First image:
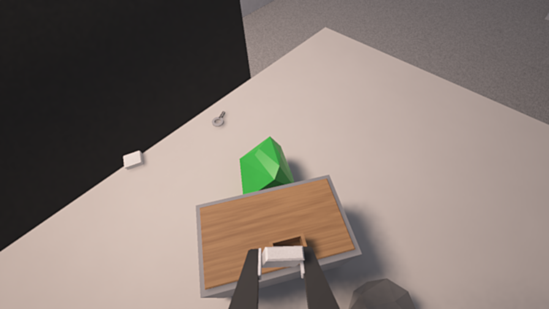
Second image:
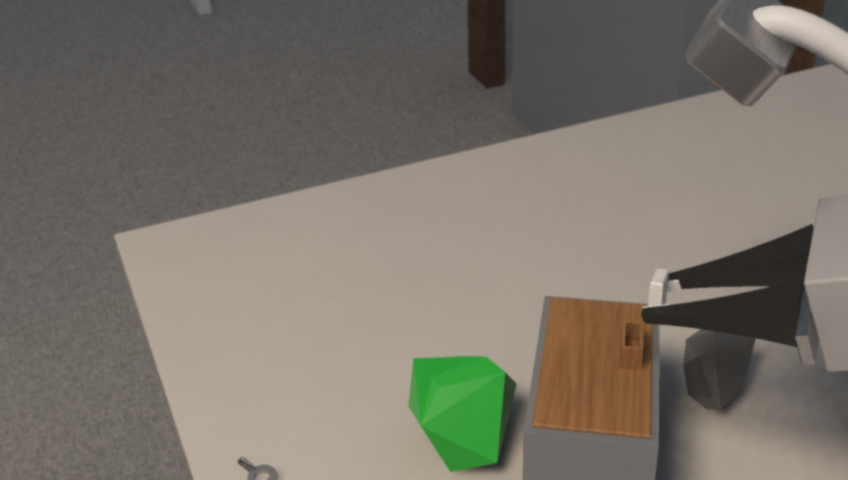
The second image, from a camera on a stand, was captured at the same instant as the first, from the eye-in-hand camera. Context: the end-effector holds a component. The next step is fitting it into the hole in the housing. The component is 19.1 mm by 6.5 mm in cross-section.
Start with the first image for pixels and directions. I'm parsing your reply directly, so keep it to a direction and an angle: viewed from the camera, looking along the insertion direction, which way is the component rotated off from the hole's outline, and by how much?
clockwise 10°
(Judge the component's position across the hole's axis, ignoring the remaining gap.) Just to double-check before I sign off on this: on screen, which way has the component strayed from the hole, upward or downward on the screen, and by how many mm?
Downward, 12.8 mm
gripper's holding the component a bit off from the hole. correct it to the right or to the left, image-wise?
to the right
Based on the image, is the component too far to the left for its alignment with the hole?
Yes
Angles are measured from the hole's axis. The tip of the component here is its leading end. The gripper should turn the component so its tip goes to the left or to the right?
So the tip goes to the right.
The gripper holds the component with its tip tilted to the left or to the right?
The tip is tilted to the left.
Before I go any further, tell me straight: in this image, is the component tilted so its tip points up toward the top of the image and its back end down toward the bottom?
No
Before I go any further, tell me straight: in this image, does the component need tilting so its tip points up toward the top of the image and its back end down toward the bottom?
Yes
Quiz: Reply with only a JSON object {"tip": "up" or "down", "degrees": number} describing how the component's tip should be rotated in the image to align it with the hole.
{"tip": "up", "degrees": 2}
